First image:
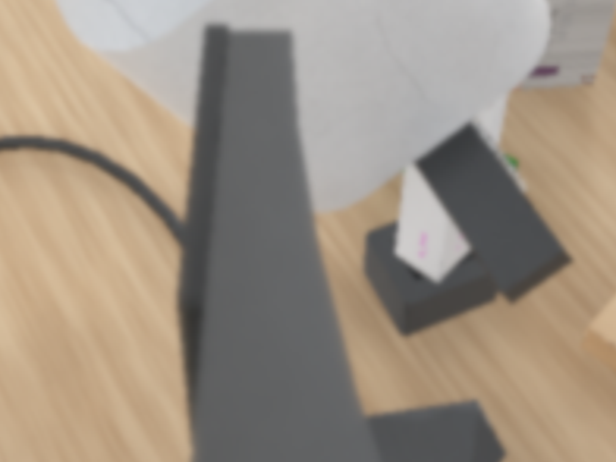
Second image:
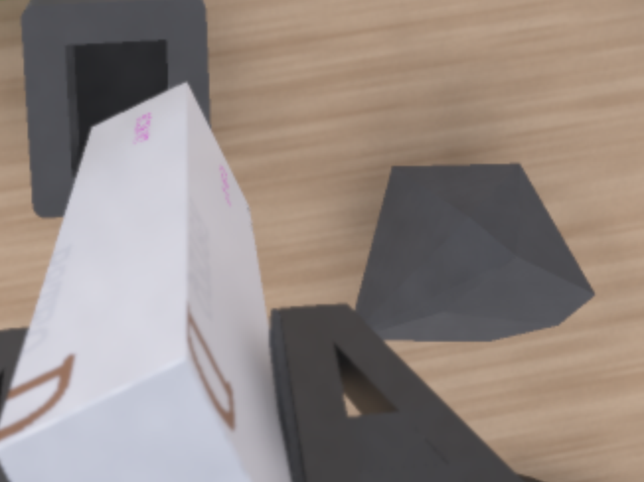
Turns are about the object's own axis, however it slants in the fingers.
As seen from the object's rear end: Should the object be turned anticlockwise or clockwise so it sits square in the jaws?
clockwise

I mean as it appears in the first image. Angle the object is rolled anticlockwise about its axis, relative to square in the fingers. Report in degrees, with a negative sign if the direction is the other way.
+24

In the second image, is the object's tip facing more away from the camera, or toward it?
away

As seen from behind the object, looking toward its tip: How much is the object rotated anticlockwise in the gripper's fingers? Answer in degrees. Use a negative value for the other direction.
+24
